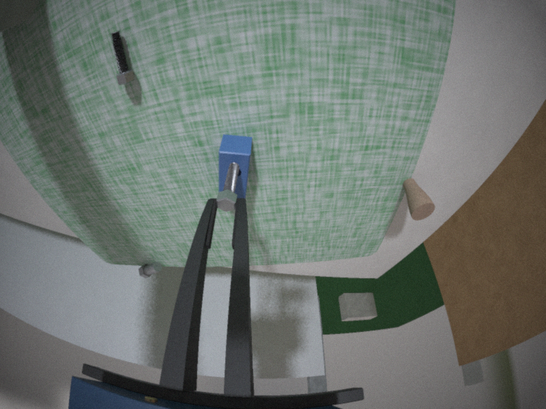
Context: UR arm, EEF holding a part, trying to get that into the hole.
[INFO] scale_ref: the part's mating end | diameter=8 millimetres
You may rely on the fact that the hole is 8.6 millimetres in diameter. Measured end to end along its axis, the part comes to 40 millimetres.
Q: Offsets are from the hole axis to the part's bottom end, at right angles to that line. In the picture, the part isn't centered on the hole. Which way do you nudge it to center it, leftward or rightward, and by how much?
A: Rightward, 2 mm

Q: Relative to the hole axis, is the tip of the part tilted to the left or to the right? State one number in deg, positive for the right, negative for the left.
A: 3

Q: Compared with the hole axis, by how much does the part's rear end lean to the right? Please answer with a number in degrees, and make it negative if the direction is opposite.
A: -3

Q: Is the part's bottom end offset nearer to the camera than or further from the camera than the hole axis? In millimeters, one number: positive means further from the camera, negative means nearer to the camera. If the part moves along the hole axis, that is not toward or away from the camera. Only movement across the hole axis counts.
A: -6

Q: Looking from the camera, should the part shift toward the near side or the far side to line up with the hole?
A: Far side

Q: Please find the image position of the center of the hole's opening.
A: (236, 172)

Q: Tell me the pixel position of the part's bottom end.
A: (234, 166)

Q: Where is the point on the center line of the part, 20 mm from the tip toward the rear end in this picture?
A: (230, 184)

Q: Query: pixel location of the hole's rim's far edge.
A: (235, 176)

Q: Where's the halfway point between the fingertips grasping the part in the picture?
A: (227, 200)

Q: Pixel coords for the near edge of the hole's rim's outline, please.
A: (236, 168)

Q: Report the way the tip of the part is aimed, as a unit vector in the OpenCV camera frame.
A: [0.03, -0.75, 0.66]

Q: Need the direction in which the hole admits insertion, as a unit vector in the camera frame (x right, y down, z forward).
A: [-0.02, -0.75, 0.66]

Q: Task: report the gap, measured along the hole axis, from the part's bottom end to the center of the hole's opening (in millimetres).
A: 0

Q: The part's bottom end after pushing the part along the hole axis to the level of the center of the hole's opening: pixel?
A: (234, 166)

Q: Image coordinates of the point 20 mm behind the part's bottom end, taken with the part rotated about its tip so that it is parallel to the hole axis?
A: (231, 184)
